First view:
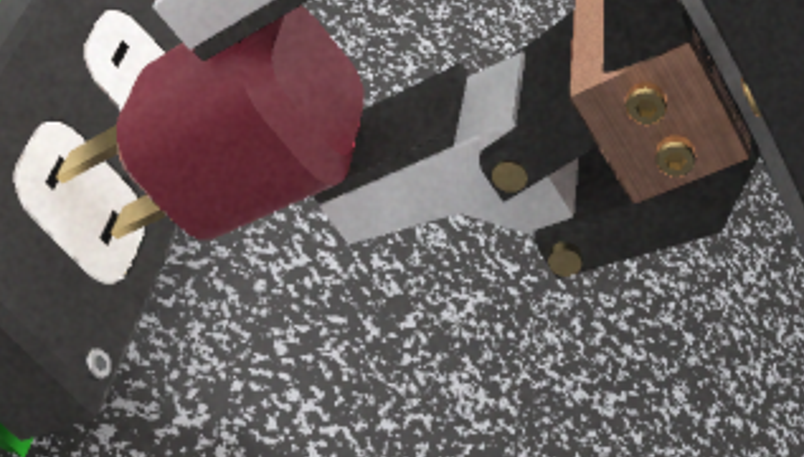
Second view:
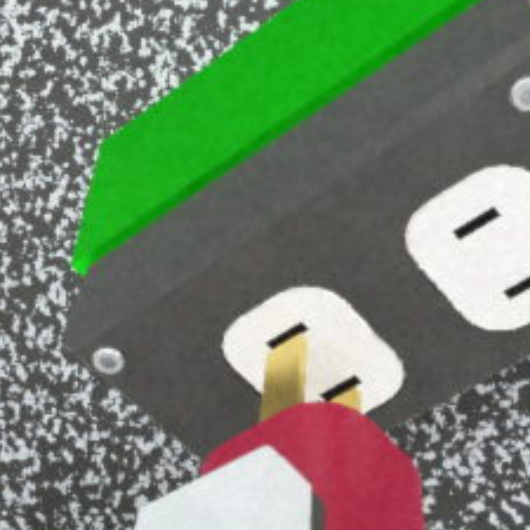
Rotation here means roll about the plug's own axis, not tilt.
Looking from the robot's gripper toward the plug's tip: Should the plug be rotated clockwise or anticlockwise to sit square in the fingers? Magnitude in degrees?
clockwise, 3 degrees
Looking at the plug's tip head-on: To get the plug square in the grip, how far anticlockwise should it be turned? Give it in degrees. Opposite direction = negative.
3
